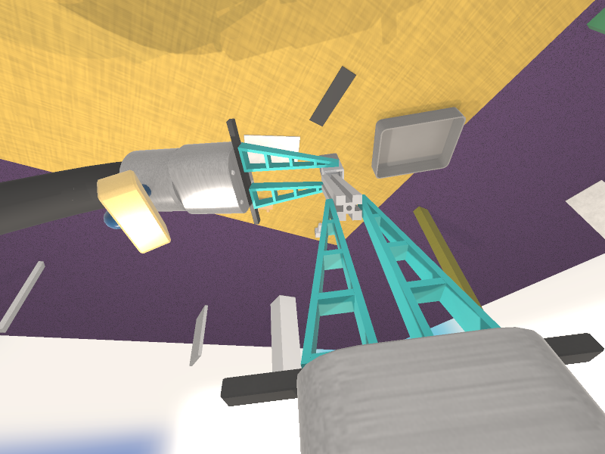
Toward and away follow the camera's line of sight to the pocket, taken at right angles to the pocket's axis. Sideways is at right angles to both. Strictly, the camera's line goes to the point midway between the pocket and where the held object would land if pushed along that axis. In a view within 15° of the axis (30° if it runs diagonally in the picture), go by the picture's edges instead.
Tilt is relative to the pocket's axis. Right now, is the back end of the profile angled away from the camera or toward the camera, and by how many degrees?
Toward the camera, 20 degrees

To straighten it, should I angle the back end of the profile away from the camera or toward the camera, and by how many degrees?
Away from the camera, 20 degrees

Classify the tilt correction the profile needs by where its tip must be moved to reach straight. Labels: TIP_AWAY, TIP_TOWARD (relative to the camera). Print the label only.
TIP_TOWARD

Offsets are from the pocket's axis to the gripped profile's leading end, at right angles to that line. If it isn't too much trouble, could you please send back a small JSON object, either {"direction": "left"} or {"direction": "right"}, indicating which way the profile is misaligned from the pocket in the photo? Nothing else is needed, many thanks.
{"direction": "left"}
